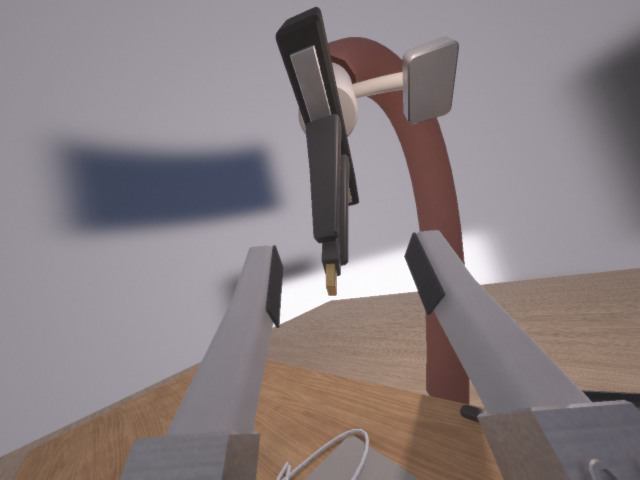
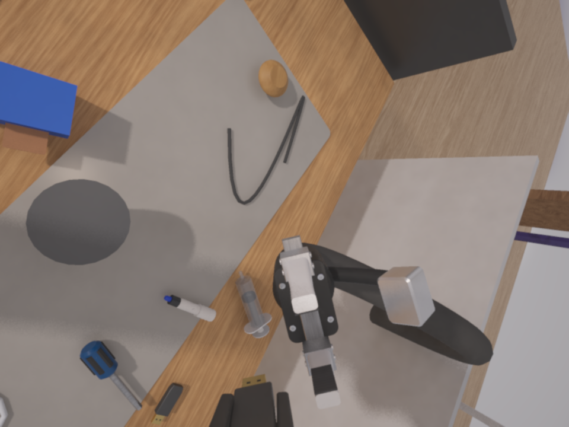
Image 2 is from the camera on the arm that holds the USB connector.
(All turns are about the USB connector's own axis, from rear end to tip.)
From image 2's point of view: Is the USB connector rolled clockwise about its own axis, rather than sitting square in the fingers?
No
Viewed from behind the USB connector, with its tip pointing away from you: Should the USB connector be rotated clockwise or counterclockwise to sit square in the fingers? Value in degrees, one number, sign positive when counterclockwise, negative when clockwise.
-9
